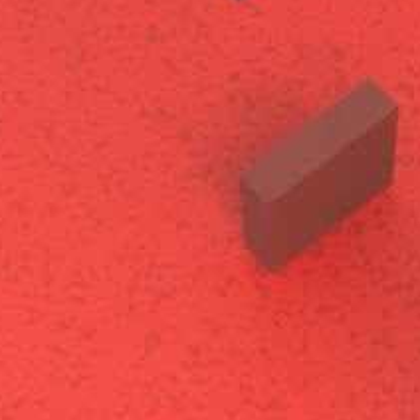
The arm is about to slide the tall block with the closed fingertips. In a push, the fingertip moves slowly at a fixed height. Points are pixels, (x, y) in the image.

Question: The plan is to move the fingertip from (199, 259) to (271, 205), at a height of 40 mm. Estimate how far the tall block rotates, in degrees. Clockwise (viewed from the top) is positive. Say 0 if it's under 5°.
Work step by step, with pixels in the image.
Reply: In the image, it goes mostly right.
The center of mass is at (319, 178). Projected to the push's height, it's at (319, 169).
The push's line passes through the center of mass.
Pushing right, through the center of mass, slides it with almost no turn.
Answer: 0
